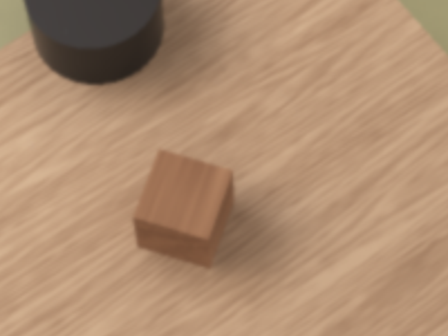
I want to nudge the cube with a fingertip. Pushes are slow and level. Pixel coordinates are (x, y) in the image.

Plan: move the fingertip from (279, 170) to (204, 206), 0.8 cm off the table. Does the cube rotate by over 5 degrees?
No
